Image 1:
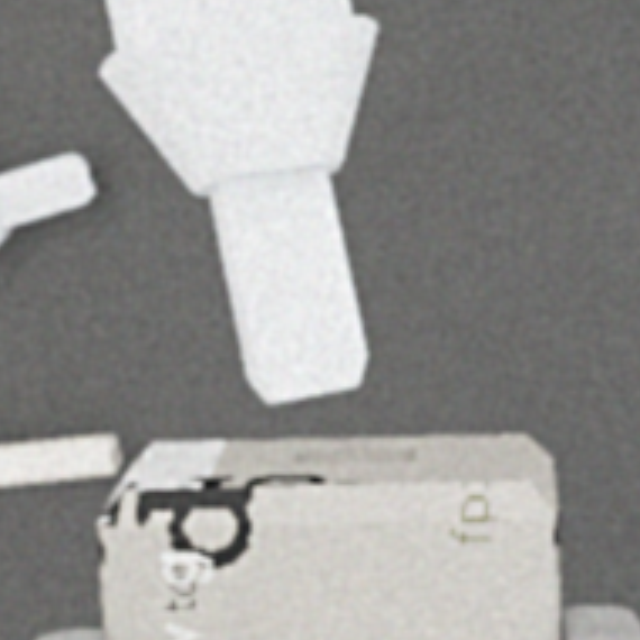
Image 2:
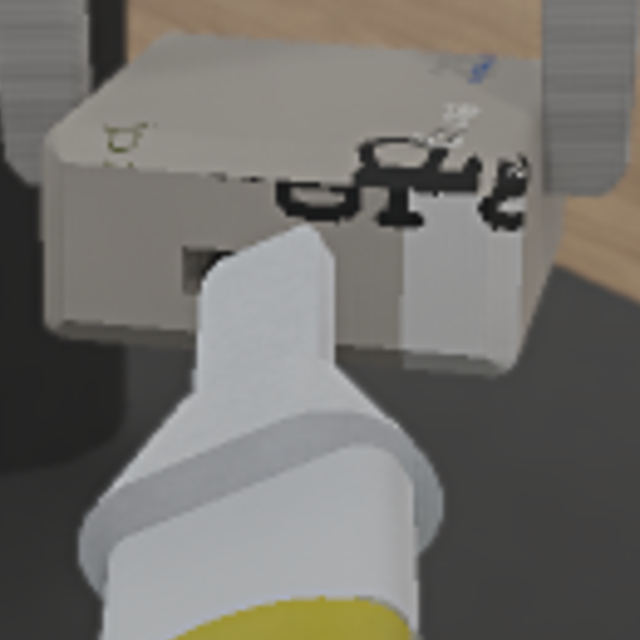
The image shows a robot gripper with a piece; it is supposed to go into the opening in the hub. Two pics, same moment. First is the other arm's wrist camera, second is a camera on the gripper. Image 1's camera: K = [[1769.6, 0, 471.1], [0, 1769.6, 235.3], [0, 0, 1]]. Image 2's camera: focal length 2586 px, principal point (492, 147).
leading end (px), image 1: (313, 394)
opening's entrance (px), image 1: (355, 455)
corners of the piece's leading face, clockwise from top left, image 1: (268, 403), (276, 400), (357, 384), (349, 388)
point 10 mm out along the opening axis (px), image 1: (350, 332)
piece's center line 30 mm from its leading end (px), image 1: (234, 21)
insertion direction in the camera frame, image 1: [0.03, 0.98, 0.18]
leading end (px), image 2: (268, 252)
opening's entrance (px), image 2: (249, 276)
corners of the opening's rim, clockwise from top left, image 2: (182, 246), (318, 258), (317, 305), (182, 294)
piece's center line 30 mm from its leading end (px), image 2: (259, 556)
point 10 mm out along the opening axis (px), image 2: (216, 322)
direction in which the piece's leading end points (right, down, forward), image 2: [-0.05, -0.55, 0.83]
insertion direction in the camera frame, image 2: [0.14, -0.26, 0.96]
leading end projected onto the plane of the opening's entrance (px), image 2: (287, 226)
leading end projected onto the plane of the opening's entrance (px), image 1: (316, 471)
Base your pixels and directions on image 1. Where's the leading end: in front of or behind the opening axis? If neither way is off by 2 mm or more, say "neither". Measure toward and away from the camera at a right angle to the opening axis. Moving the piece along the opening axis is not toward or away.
in front
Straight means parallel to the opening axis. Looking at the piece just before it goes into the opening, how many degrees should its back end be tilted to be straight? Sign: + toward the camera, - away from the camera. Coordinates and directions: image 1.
+19°
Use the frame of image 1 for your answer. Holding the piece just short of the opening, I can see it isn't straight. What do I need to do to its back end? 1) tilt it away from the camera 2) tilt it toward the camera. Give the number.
2
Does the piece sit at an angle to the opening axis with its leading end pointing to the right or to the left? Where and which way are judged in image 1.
right
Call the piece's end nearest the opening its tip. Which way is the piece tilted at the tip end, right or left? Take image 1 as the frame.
Right
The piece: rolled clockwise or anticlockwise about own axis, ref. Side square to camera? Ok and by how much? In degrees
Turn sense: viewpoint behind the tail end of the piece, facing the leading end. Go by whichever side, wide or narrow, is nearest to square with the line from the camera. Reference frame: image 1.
anticlockwise, 20°
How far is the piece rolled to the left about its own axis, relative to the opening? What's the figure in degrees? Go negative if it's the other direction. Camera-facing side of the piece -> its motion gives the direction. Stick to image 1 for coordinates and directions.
-27
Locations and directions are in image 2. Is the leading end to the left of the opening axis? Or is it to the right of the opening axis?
right
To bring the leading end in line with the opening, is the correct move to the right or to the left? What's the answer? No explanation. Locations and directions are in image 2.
left
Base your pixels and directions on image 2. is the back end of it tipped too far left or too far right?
right
